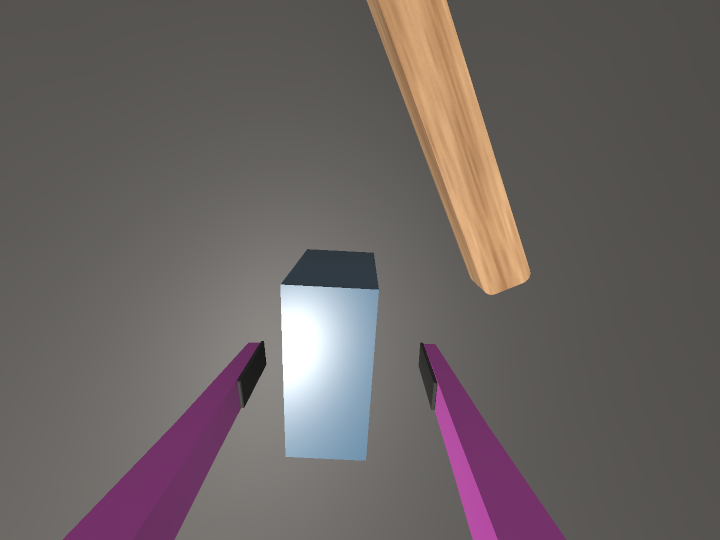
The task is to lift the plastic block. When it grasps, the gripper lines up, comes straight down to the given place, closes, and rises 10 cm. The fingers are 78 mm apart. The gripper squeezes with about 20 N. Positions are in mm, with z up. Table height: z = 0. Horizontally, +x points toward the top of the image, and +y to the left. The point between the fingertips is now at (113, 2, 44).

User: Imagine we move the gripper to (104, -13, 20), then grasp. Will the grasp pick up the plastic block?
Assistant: No.

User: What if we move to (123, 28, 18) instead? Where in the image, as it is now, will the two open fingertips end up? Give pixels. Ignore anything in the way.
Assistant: (232, 312) and (367, 313)
